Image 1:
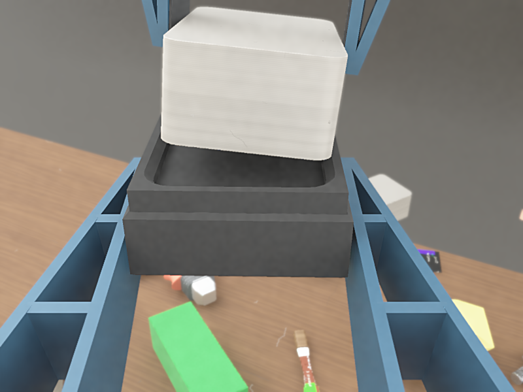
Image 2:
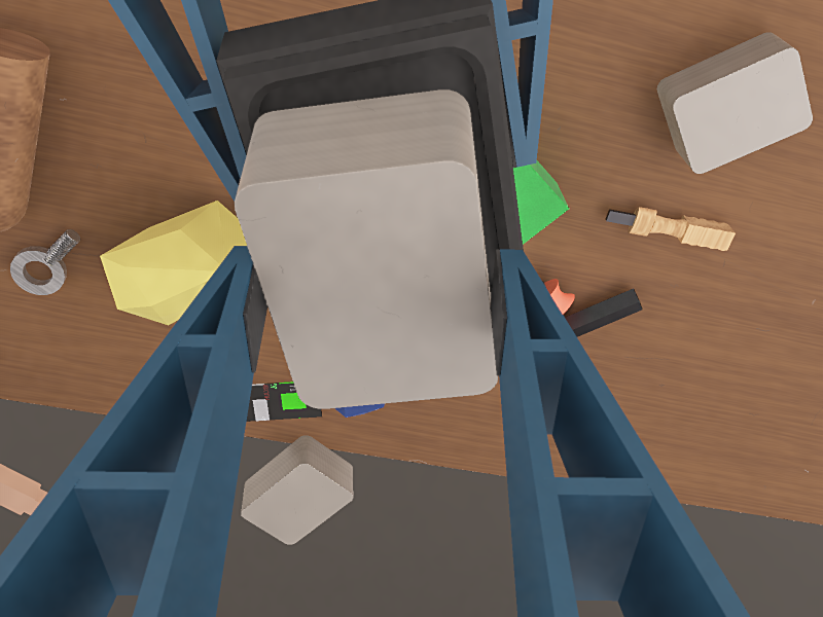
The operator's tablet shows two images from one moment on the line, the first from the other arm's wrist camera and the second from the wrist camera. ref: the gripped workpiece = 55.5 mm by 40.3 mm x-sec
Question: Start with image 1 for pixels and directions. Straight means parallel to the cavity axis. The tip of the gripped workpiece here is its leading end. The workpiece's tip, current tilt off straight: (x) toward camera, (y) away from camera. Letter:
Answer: x
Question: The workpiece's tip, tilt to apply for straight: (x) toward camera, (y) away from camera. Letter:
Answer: y
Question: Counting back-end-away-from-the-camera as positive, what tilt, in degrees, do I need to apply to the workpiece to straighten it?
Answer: -5 degrees
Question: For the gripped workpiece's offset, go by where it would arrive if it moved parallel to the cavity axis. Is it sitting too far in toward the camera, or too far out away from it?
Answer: Too far out away from it
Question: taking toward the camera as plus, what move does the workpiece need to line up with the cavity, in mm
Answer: +1.1 mm
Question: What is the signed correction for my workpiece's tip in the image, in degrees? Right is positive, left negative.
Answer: 6°
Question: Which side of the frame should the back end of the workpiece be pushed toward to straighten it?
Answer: Left
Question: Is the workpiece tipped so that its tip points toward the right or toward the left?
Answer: Its tip points toward the left.
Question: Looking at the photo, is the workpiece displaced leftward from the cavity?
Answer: No
